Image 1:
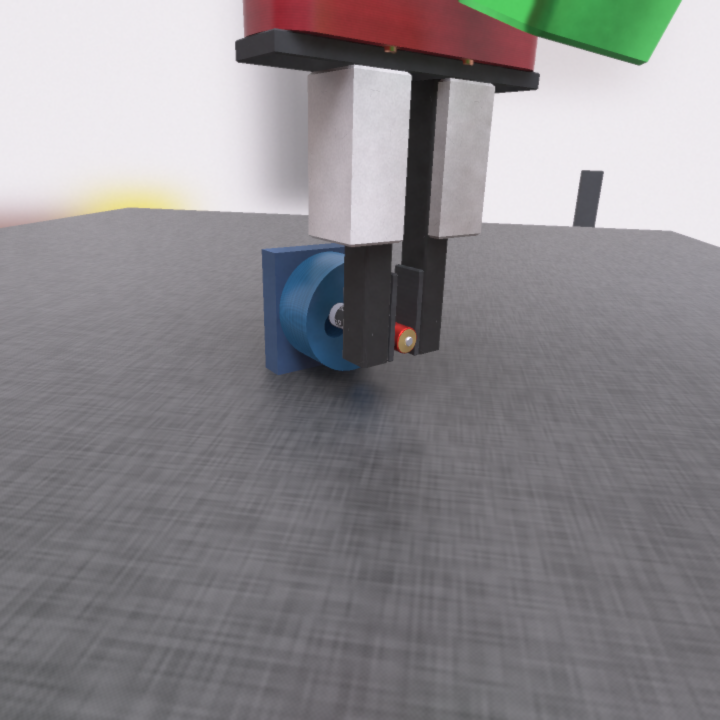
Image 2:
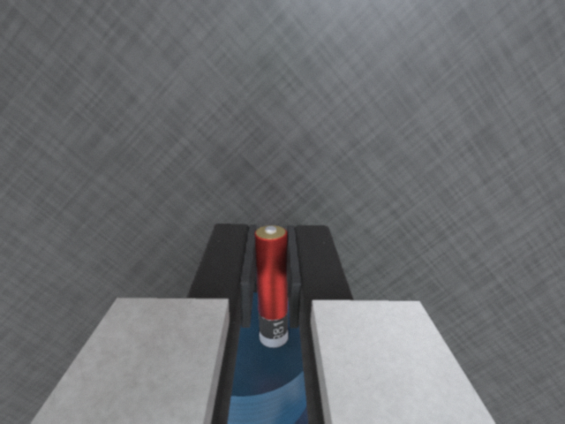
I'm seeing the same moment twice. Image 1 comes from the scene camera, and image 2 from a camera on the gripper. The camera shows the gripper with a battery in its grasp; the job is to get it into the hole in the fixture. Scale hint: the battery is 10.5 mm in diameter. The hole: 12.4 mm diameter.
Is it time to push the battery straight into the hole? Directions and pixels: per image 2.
No. Tilt the battery's back end 2 deg right, pivoting on its tip. Shift the battery 5.1 mm away from the camera. Then push it straight in.
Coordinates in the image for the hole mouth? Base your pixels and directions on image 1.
[335, 324]
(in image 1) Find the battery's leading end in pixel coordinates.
[338, 314]
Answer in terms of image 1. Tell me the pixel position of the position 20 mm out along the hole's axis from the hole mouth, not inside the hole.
[362, 336]
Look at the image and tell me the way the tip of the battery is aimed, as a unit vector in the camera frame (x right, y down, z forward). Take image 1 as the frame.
[-0.63, -0.29, 0.72]
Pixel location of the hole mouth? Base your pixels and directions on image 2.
[274, 330]
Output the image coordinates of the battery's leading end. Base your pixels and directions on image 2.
[273, 337]
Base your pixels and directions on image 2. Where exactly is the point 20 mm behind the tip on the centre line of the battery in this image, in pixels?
[272, 293]
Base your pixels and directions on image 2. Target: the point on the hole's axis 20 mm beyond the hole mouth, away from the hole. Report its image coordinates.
[275, 288]
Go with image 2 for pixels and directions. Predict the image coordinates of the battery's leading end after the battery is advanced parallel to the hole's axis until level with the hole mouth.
[273, 340]
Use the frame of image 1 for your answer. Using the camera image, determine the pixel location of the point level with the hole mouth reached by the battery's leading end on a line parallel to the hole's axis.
[336, 313]
